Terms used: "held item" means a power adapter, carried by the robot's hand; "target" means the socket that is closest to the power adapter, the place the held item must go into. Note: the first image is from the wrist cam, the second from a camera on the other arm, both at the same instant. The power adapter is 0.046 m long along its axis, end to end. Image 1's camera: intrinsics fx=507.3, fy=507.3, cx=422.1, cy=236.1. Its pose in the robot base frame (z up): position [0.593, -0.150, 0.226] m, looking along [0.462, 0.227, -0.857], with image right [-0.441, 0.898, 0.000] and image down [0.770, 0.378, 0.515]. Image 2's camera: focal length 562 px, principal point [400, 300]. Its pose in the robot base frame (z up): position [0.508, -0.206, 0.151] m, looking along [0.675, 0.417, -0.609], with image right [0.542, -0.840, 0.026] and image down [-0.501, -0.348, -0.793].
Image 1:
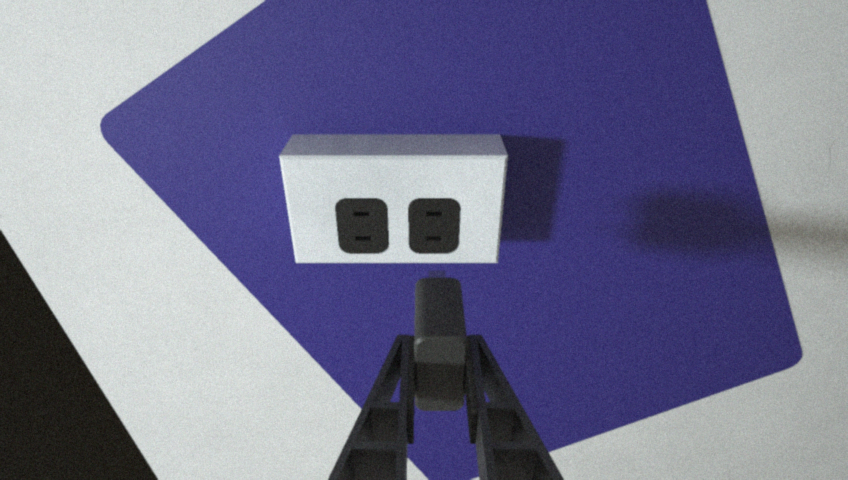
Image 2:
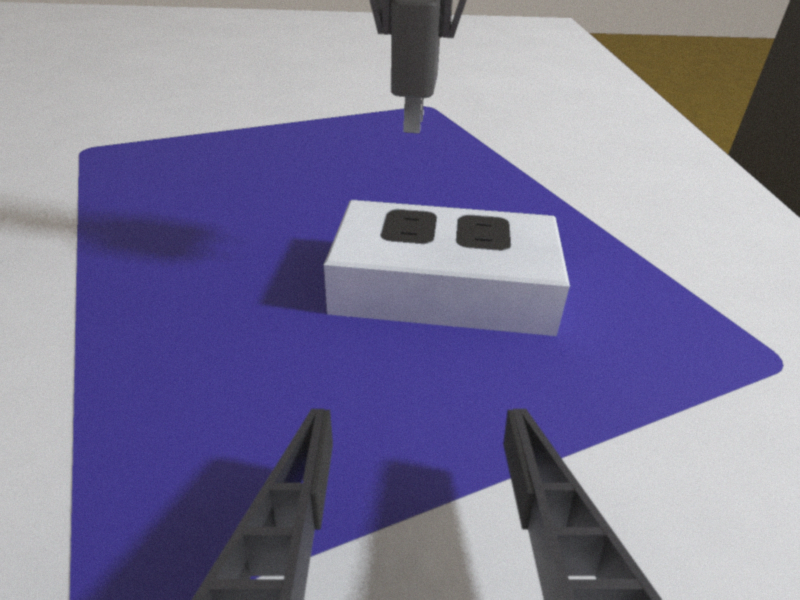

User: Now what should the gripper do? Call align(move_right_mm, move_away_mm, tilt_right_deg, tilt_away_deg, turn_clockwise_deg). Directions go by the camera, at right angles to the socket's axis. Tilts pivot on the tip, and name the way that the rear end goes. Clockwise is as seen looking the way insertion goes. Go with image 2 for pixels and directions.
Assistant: align(0.0, 0.0, 0, 0, 0)
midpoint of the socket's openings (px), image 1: [434, 226]
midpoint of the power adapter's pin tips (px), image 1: [436, 285]
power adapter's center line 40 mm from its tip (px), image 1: [439, 362]
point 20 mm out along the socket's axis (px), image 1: [435, 250]
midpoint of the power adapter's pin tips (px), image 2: [413, 126]
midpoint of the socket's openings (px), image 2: [409, 225]
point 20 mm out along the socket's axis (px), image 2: [411, 183]
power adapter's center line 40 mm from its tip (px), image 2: [417, 14]
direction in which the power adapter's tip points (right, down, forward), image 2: [-0.03, 0.79, 0.61]
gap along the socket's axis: 44.3 mm
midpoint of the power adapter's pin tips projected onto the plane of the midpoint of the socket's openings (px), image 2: [409, 225]
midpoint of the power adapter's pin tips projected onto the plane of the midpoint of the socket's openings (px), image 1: [434, 226]
